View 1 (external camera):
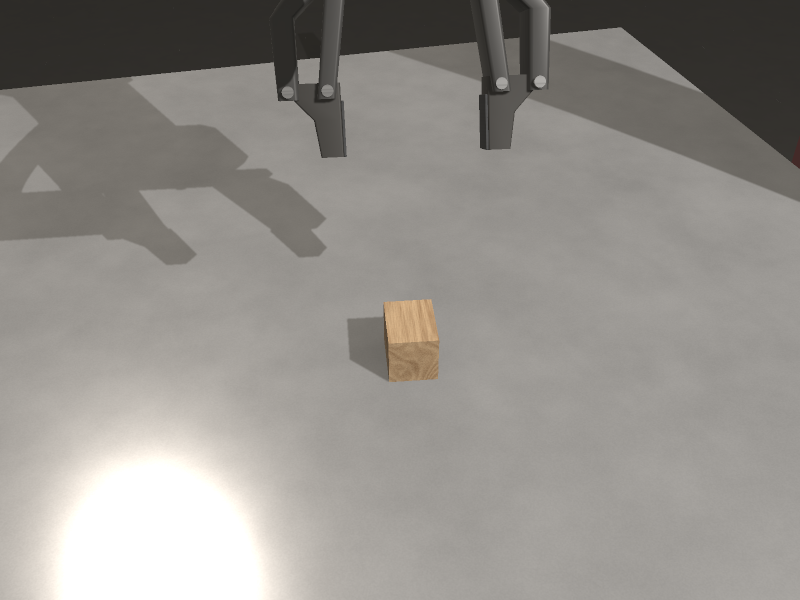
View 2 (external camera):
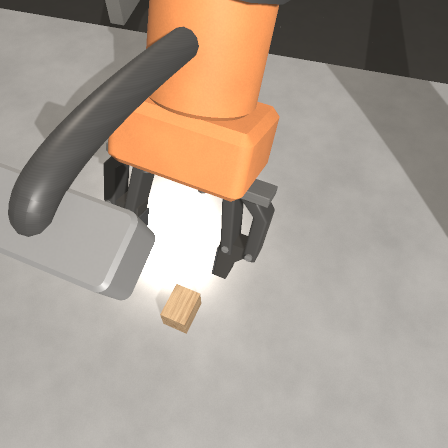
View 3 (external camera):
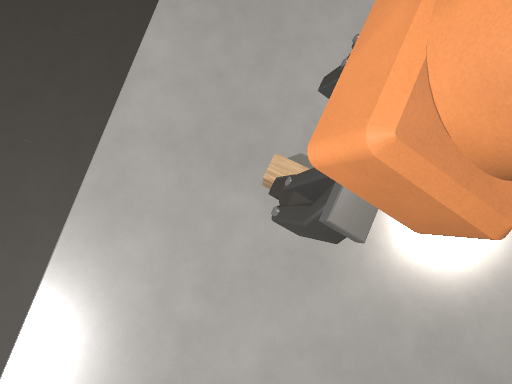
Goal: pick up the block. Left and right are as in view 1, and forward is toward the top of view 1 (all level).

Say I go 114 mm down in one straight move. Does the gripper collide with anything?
Yes.
